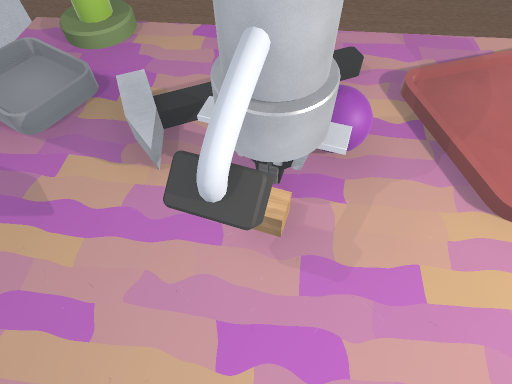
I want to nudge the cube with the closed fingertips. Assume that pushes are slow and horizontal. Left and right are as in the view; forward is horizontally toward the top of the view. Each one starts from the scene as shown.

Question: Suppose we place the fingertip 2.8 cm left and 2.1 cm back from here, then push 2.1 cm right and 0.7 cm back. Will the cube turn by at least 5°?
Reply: Yes

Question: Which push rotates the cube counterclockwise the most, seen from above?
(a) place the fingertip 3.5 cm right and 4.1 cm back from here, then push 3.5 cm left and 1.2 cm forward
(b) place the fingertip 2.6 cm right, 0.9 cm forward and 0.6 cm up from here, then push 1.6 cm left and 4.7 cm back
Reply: (a)

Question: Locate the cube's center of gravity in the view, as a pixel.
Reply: (269, 210)

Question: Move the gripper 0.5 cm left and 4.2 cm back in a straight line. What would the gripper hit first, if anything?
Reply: The cube

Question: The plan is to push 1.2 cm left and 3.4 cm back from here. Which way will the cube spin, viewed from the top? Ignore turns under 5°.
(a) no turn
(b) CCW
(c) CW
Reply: b
